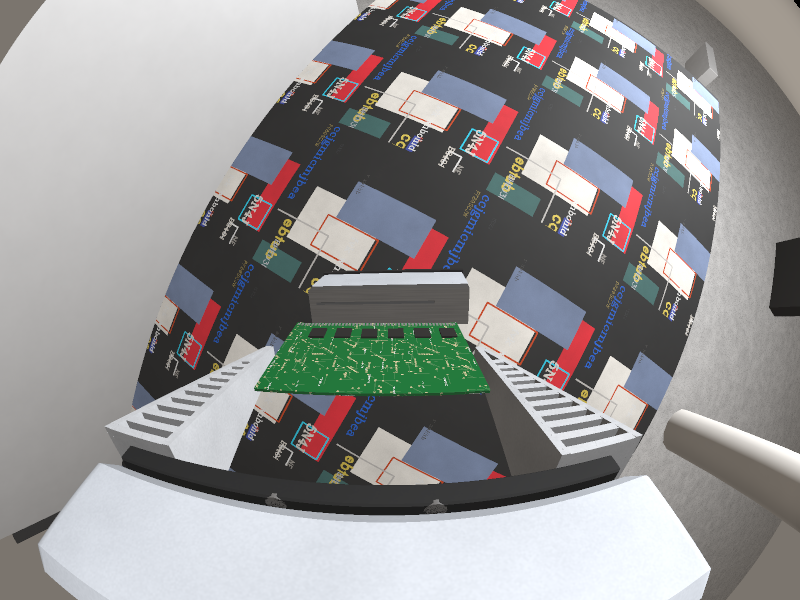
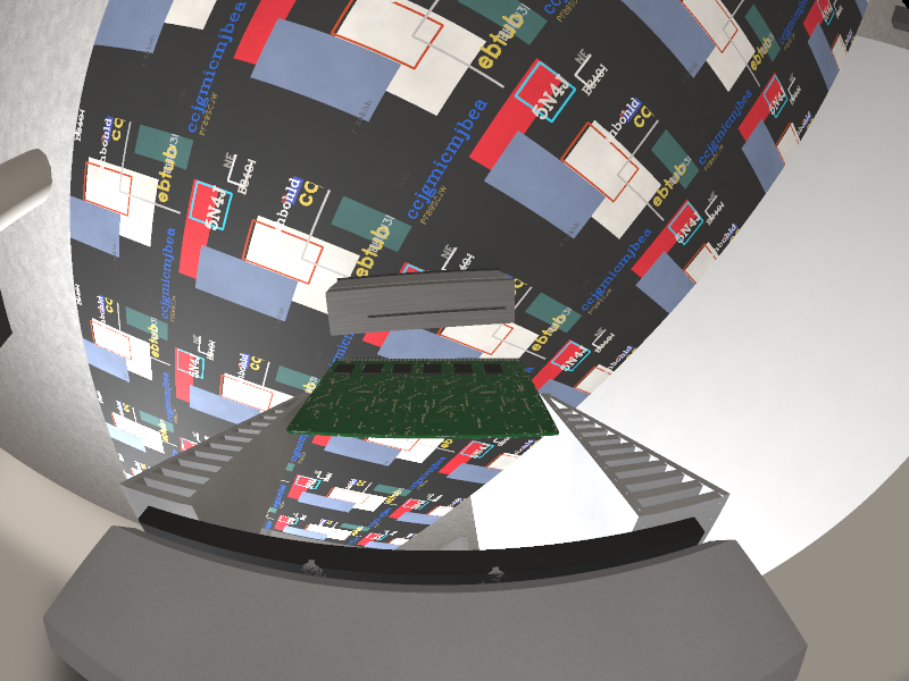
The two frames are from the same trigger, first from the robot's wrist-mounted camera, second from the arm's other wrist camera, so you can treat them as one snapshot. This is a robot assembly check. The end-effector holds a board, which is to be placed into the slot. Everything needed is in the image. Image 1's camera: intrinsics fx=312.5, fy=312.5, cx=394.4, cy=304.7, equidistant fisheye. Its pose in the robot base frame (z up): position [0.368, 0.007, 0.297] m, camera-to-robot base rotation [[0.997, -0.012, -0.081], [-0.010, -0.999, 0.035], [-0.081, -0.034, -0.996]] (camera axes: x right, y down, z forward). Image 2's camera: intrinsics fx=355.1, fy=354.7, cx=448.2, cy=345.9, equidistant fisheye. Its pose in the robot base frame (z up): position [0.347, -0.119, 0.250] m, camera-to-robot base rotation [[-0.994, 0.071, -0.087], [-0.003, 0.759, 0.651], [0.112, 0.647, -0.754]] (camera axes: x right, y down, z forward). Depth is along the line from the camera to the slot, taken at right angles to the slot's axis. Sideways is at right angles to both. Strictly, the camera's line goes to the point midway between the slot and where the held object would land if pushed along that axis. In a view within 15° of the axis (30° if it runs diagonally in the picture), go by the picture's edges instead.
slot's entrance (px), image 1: [373, 302]
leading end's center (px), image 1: [376, 324]
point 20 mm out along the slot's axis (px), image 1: [369, 311]
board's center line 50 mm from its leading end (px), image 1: [371, 368]
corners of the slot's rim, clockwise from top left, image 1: [318, 302], [431, 300], [431, 303], [318, 304]
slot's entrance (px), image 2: [438, 311]
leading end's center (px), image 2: [427, 359]
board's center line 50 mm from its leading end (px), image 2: [422, 408]
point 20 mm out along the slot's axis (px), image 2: [440, 319]
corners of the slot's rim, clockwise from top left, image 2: [370, 314], [504, 306], [504, 309], [370, 317]
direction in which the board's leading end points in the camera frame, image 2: [-0.02, -0.33, 0.94]
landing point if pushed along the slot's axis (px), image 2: [422, 324]
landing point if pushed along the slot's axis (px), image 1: [386, 292]
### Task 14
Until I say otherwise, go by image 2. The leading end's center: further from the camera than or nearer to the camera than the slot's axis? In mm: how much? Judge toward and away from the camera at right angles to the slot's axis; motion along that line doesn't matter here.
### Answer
further, 7 mm
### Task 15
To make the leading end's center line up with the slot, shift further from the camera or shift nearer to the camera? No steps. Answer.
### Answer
nearer
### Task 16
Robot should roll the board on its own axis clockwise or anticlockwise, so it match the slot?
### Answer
anticlockwise
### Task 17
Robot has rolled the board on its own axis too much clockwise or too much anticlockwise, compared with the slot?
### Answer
clockwise
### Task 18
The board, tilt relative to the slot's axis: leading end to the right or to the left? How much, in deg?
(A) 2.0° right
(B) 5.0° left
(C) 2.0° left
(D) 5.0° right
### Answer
D
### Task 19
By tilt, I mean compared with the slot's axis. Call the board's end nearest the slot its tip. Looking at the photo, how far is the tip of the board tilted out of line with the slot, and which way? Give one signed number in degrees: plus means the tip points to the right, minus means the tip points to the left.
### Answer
5.0°
